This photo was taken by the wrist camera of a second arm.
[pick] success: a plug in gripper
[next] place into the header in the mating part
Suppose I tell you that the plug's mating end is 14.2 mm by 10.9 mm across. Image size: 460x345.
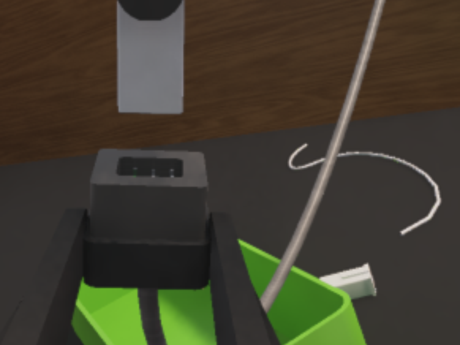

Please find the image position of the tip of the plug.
[151, 107]

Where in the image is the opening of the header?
[150, 166]

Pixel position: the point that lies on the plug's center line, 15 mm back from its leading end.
[151, 41]

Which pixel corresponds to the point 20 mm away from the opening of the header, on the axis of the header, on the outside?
[153, 80]

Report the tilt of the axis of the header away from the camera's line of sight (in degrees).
68.6°

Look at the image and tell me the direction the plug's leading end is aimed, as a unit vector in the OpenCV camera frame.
[-0.02, 0.96, 0.29]

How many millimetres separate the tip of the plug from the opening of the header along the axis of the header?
12.8 mm

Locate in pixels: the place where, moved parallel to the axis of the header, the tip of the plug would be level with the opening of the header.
[149, 160]

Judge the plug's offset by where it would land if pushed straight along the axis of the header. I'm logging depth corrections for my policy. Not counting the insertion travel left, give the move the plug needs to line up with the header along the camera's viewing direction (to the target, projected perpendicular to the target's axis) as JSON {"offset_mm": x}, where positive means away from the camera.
{"offset_mm": -4.2}

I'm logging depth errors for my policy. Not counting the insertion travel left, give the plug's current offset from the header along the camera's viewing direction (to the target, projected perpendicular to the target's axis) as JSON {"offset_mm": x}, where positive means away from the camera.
{"offset_mm": 4.2}

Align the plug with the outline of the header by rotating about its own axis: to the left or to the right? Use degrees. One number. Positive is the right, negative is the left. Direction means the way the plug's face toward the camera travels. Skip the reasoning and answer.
0.4

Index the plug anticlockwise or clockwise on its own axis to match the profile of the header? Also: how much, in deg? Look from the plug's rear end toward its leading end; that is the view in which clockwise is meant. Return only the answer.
Anticlockwise, 0.4°

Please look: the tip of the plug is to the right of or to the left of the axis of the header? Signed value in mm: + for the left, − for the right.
0.3

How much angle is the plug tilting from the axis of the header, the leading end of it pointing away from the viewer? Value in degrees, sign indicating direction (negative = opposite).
0.1
